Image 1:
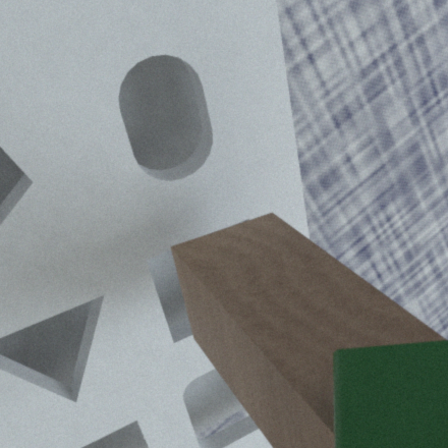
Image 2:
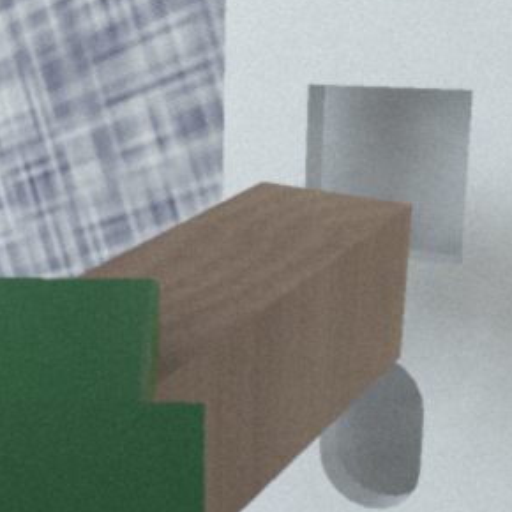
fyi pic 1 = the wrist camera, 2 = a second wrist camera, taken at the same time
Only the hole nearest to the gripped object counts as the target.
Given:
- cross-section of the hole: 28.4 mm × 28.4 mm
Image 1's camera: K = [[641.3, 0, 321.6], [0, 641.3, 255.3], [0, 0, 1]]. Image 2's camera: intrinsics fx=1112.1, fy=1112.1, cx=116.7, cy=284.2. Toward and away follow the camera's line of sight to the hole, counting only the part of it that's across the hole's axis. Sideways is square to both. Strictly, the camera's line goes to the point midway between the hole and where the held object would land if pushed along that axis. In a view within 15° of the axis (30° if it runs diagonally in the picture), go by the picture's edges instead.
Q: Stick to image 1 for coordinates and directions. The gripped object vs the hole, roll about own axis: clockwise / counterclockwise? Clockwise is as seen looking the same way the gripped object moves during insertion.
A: clockwise
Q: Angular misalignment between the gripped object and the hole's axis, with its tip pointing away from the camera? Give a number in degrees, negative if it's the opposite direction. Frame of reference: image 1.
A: 6.0
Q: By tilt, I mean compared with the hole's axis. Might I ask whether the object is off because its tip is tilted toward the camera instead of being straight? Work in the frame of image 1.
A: No
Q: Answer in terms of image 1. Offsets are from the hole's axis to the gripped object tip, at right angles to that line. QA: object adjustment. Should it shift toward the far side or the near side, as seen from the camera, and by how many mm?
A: Far side, 11.8 mm
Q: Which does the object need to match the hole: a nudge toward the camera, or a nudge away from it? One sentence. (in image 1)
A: It needs a nudge away from the camera.
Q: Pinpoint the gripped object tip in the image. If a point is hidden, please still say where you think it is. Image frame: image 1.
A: [230, 274]
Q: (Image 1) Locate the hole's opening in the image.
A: [210, 282]
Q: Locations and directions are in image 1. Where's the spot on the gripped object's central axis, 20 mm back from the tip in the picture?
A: [267, 311]
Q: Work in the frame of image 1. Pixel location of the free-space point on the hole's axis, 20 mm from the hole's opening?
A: [243, 322]
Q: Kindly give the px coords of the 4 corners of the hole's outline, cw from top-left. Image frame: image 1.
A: [146, 260], [249, 218], [266, 300], [173, 343]
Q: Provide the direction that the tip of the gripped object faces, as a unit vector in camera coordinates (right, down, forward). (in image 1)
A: [-0.50, -0.37, 0.78]
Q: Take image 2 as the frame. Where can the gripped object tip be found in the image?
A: [333, 265]
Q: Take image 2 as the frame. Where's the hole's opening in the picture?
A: [382, 172]
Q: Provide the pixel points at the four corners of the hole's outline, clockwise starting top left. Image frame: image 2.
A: [308, 84], [472, 89], [460, 265], [302, 245]
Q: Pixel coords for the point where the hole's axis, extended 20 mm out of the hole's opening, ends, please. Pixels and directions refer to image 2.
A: [332, 188]
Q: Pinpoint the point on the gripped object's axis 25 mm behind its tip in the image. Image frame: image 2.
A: [259, 318]
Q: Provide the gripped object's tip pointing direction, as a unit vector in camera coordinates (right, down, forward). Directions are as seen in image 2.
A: [0.57, -0.31, 0.76]
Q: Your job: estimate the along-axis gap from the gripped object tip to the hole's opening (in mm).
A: 16.9 mm
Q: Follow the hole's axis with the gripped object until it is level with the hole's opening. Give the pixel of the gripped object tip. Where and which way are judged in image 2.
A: [375, 247]
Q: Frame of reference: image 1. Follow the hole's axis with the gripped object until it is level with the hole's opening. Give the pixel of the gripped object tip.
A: [203, 241]
